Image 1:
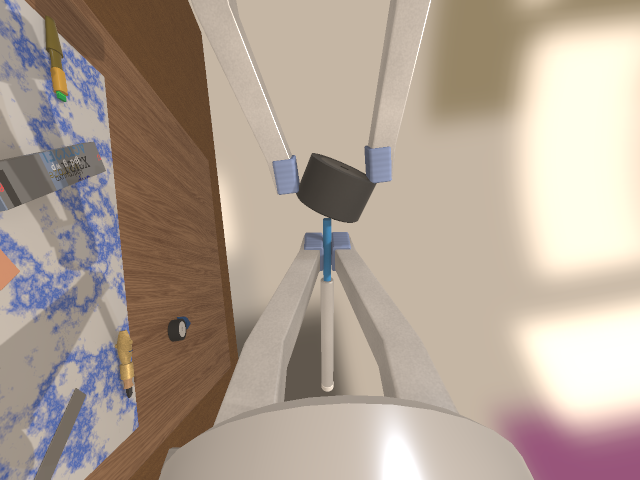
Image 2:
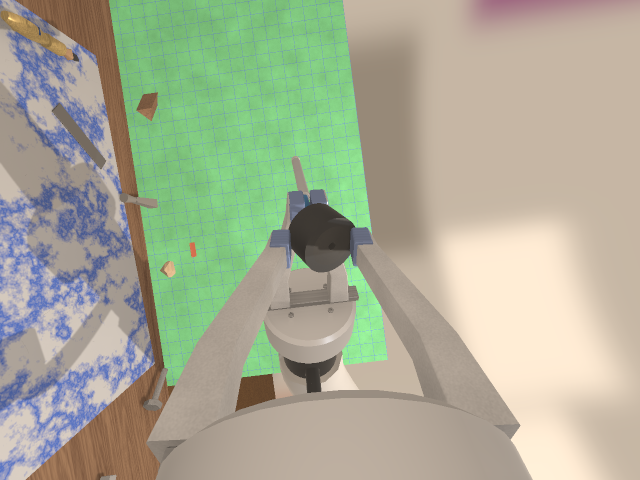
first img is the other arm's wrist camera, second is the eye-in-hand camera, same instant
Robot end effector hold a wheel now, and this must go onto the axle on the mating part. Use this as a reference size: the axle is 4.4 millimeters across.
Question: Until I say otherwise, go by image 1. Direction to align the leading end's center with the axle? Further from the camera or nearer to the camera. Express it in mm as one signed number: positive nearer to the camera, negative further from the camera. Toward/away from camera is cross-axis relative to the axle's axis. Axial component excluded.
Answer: -1

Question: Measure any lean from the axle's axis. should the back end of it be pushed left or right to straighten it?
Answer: left

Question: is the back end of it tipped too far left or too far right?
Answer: right
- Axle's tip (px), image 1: [327, 219]
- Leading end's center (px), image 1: [327, 206]
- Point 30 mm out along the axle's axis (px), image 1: [326, 159]
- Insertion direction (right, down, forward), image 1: [0.01, 0.92, 0.39]
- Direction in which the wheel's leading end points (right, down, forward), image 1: [-0.39, 0.85, 0.37]
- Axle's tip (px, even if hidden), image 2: [310, 221]
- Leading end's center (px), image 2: [312, 229]
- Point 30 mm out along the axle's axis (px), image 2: [317, 249]
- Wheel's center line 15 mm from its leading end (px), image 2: [326, 241]
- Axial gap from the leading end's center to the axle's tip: 7 mm
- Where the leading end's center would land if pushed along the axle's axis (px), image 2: [311, 223]
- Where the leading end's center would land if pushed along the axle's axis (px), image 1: [327, 219]
